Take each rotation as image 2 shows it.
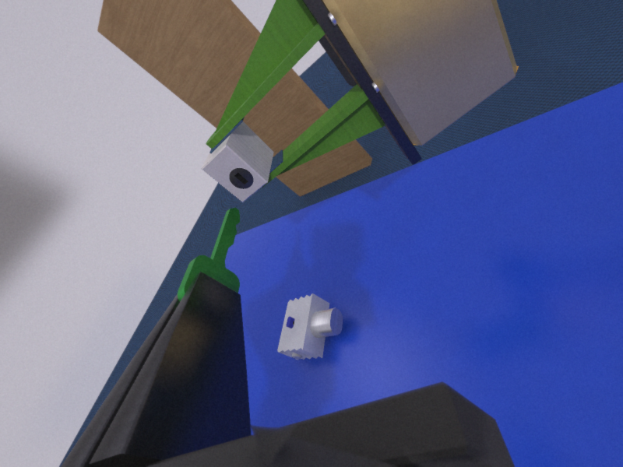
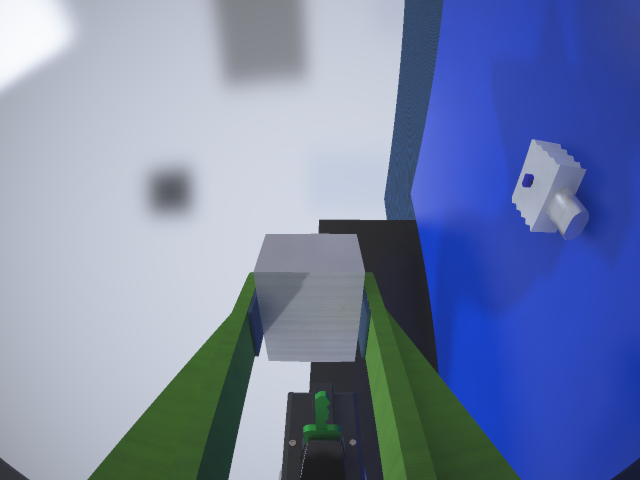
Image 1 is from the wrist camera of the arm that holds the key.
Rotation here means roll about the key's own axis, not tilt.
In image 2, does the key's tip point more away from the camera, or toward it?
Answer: Toward

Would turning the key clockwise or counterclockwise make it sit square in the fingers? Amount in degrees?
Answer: 0.0°
